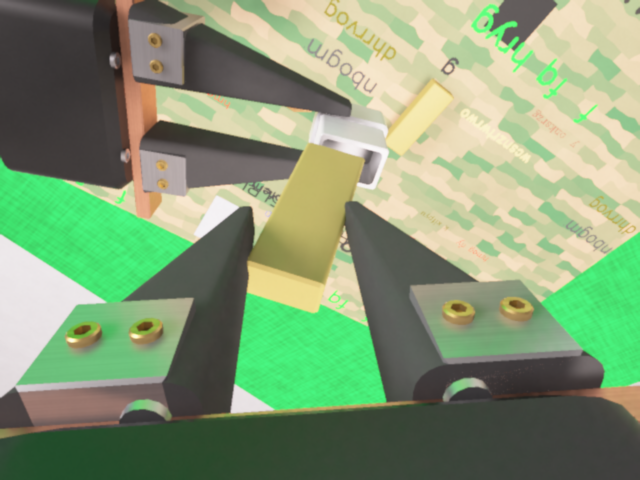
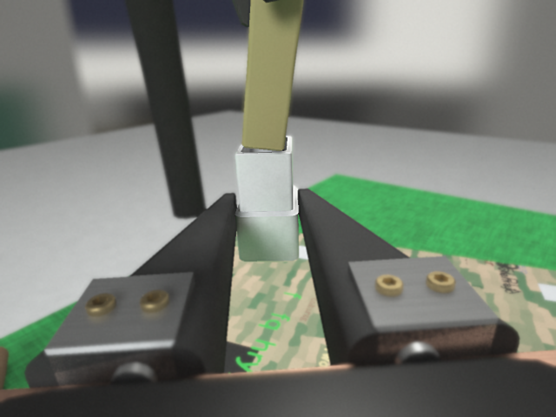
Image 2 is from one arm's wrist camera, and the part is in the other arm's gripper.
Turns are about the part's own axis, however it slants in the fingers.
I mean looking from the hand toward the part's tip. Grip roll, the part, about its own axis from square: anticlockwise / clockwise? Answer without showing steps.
clockwise

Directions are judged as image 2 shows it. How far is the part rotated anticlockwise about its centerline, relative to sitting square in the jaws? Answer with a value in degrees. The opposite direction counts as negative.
-11
